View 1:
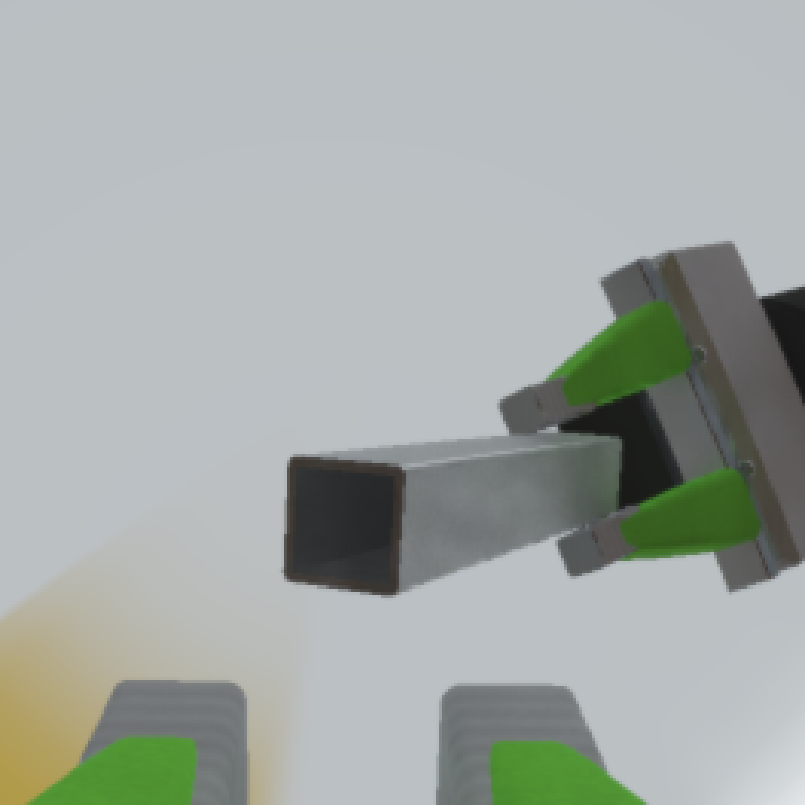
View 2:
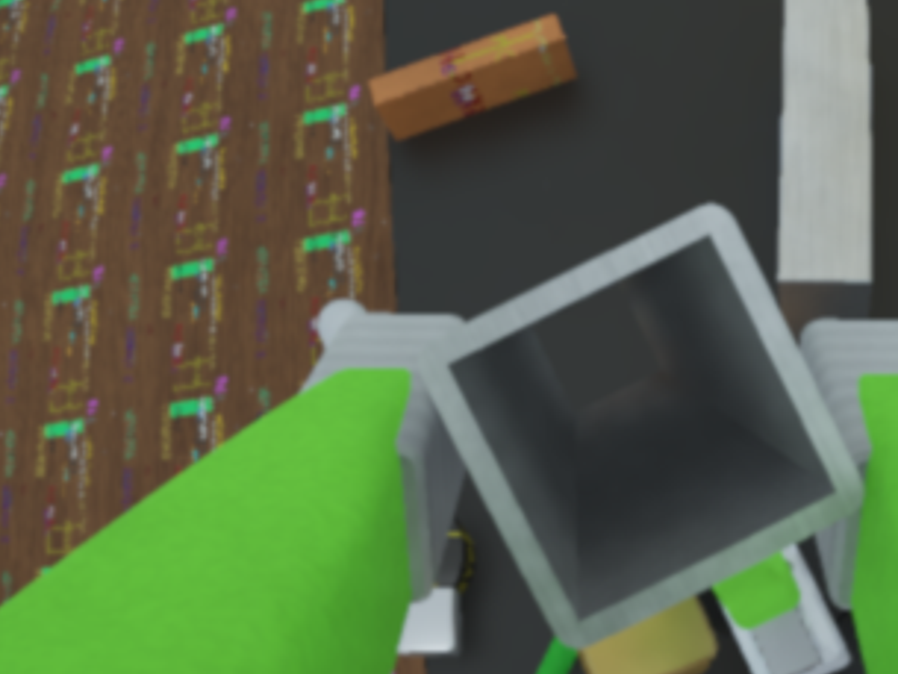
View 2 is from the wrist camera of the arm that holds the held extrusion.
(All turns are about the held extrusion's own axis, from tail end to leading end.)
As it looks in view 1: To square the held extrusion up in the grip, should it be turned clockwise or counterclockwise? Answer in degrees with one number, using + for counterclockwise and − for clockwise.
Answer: +27

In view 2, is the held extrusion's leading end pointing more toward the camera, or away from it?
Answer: Away

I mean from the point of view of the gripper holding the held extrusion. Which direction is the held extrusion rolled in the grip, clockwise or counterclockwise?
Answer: Counterclockwise

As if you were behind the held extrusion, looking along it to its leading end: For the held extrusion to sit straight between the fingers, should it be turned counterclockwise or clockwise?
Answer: Clockwise

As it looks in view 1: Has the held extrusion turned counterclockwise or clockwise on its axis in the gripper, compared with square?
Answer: Clockwise
